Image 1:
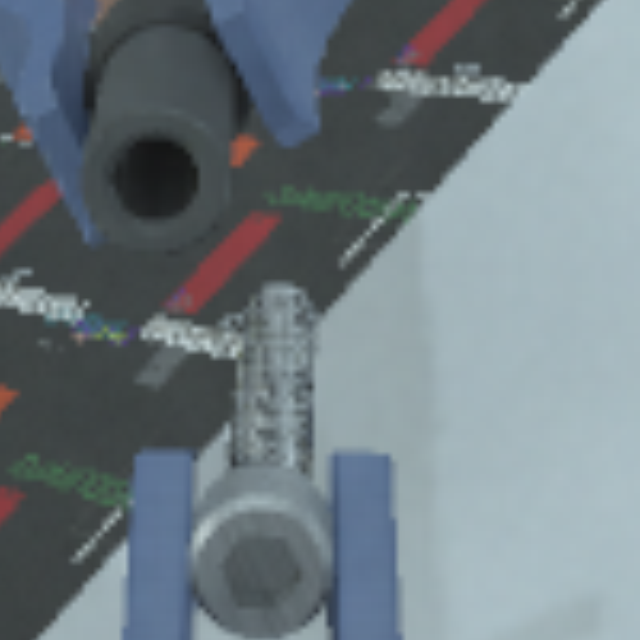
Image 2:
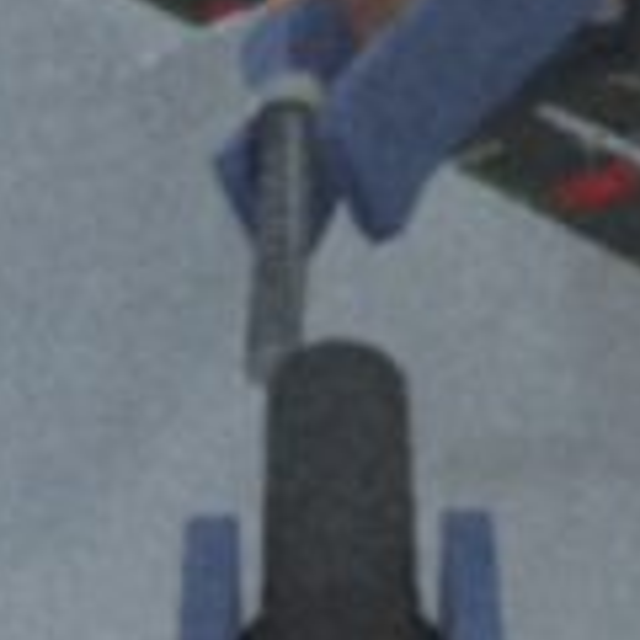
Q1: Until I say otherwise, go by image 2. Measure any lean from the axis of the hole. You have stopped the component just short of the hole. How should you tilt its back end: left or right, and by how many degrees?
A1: Left, 2°
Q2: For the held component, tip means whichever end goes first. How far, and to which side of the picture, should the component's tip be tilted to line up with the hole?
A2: 2° to the right
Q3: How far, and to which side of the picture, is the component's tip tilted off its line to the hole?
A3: 2° to the left
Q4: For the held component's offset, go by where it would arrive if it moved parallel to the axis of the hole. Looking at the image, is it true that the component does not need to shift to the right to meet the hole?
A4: No
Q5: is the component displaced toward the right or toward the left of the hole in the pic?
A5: toward the left
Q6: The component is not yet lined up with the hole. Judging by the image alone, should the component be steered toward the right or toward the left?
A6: Toward the right
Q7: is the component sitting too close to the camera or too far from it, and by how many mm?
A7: too far from the camera, 9.1 mm
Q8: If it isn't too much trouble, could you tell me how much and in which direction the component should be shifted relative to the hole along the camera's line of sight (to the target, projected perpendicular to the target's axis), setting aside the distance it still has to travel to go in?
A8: 9.1 mm toward the camera
